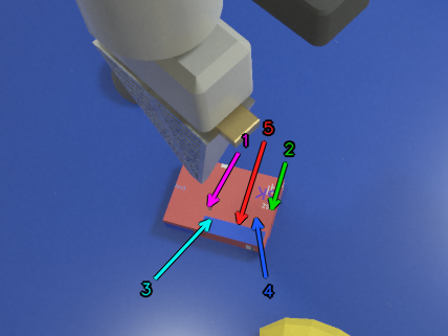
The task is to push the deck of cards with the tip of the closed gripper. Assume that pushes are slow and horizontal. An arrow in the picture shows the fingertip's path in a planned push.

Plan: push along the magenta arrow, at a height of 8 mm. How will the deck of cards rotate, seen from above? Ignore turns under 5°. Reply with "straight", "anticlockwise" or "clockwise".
anticlockwise
